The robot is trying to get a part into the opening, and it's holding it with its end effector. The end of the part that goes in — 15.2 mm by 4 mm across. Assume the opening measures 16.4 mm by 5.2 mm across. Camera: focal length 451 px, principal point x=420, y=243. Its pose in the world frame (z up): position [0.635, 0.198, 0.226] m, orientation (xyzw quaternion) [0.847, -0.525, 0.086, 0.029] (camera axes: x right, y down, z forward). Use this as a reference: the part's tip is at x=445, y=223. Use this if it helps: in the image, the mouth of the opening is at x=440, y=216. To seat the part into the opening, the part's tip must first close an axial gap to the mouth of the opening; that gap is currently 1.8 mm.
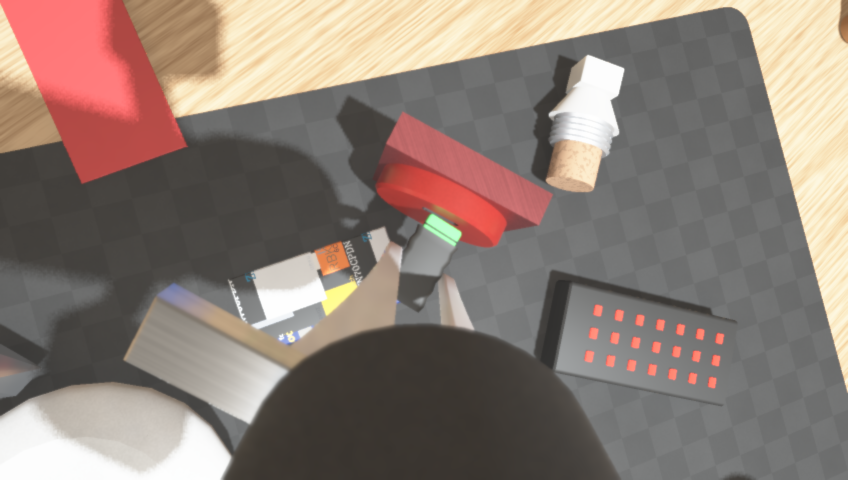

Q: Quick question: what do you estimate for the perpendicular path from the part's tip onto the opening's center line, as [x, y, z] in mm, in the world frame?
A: [0.0, 2.9, -2.1]

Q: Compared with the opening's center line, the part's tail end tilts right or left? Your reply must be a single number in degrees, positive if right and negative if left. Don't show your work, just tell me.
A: -5

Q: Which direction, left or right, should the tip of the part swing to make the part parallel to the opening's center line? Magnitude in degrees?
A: 5° left

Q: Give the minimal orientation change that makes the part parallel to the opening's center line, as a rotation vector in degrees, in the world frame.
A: [0, 1, 5]

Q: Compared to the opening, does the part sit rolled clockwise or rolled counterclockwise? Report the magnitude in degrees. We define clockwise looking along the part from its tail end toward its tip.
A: 1° clockwise

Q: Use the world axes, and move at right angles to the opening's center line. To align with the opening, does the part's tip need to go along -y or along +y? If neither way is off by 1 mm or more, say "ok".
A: +y

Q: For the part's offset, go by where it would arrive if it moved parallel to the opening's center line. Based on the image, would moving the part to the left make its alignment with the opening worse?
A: No
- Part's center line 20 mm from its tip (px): x=420, y=266
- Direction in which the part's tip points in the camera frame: [0.51, -0.85, 0.11]
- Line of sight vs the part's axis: 80°
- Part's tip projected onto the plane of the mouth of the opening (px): x=447, y=219
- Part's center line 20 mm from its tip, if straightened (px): x=424, y=268
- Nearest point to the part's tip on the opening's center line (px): x=438, y=220
